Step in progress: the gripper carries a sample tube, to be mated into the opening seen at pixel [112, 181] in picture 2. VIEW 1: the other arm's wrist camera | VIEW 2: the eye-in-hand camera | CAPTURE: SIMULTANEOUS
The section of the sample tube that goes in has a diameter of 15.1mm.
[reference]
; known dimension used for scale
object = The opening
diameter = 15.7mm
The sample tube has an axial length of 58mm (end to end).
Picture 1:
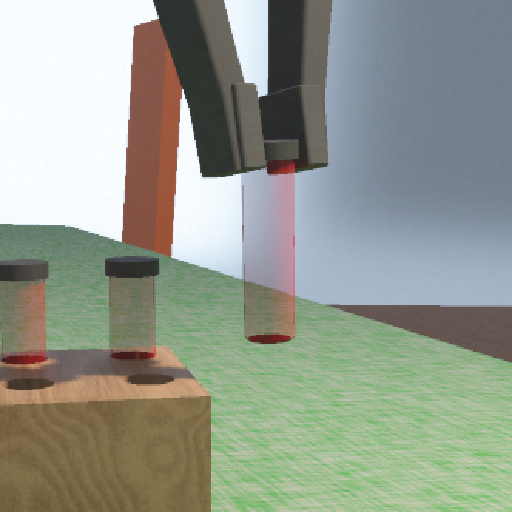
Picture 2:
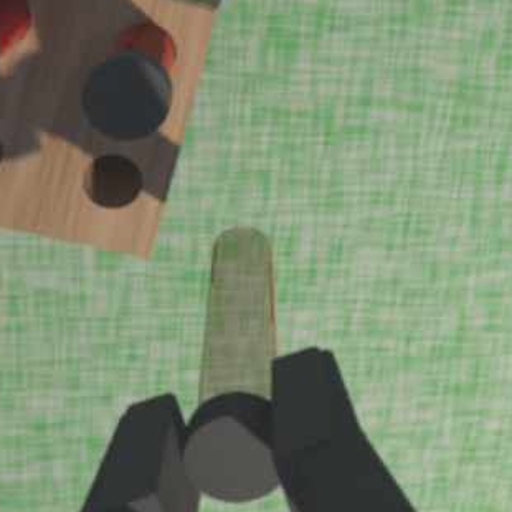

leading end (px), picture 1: (269, 338)
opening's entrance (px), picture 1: (148, 379)
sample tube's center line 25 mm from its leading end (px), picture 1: (268, 256)
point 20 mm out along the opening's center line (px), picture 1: (148, 314)
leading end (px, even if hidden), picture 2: (242, 250)
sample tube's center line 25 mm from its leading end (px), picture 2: (240, 320)
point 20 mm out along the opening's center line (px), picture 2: (98, 223)
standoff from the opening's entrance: 11.9 mm
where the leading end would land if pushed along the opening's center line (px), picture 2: (241, 225)
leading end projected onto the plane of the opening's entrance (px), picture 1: (269, 377)
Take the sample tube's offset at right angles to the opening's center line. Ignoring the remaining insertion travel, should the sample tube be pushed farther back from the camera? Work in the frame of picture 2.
No.
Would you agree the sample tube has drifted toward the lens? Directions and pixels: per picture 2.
No
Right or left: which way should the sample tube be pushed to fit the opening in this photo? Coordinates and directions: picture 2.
It should be pushed to the left.
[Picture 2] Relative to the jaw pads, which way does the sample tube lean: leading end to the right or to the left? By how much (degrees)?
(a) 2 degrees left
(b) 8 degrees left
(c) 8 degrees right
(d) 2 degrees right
d
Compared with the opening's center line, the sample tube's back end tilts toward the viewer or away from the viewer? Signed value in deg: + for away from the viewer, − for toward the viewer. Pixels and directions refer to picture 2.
1
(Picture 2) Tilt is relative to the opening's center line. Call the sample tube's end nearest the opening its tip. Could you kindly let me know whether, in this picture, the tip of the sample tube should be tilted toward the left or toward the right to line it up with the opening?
The tip should be tilted toward the left.
